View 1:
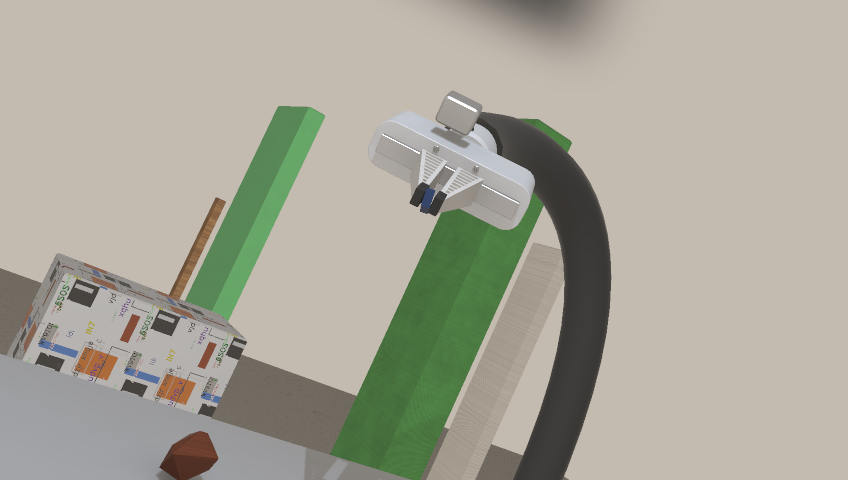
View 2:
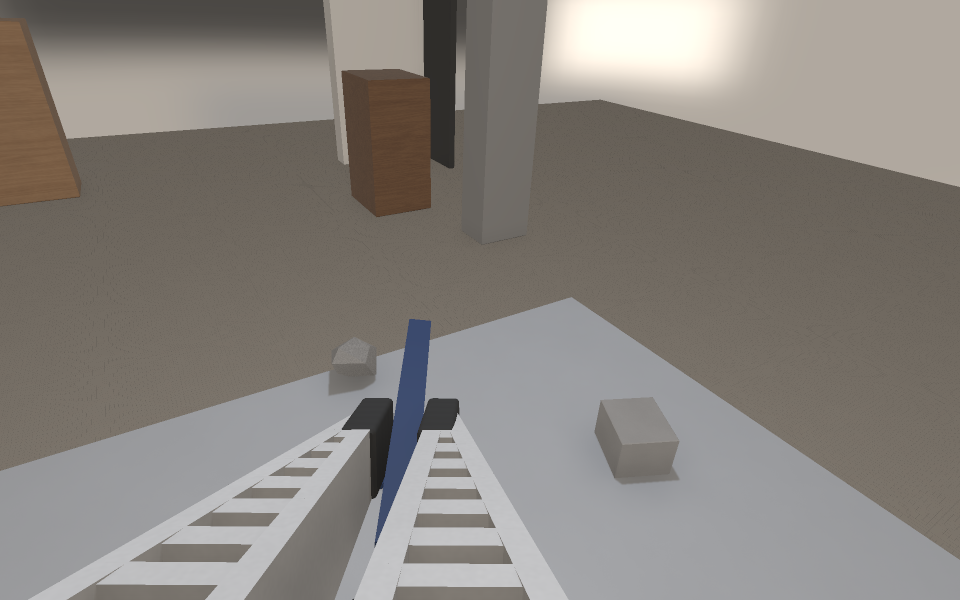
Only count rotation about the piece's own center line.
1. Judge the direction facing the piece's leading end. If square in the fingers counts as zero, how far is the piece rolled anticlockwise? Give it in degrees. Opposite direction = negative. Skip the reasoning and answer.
+8
